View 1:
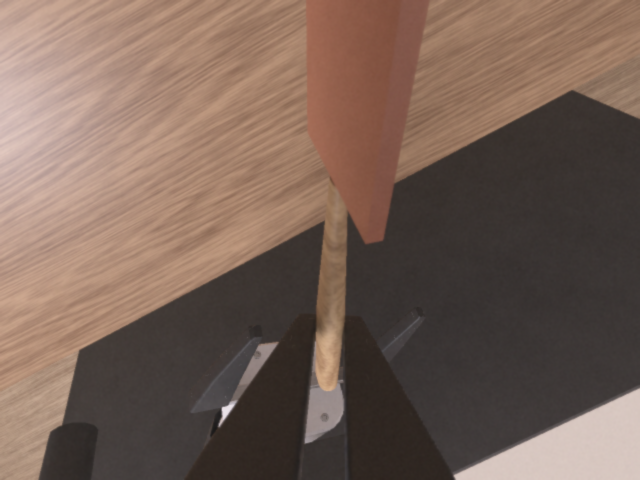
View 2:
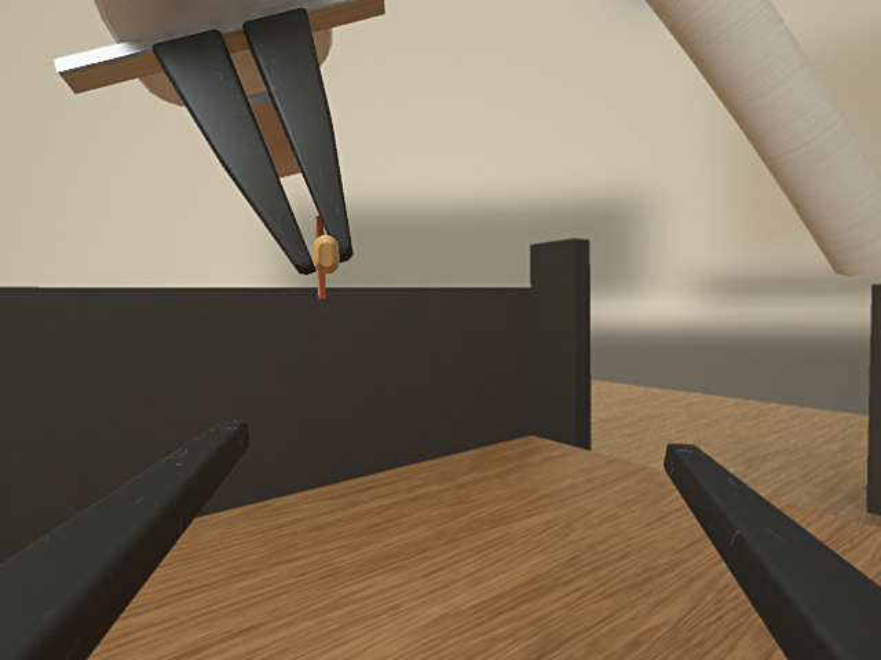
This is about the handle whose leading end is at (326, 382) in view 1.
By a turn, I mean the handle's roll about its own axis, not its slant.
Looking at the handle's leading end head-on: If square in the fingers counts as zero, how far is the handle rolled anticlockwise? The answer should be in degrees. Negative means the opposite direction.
-19
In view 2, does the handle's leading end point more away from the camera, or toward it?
toward
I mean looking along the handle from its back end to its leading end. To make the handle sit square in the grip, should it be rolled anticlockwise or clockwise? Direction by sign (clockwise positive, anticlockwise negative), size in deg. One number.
19
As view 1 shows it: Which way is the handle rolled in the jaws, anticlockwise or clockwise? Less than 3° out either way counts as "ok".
anticlockwise
